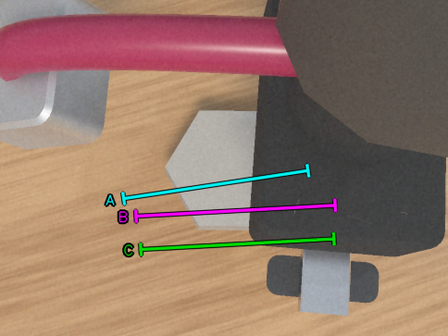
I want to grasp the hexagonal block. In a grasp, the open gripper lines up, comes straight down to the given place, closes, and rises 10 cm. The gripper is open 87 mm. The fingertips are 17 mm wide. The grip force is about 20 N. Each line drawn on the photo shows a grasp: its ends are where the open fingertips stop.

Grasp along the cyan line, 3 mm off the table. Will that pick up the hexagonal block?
Yes.
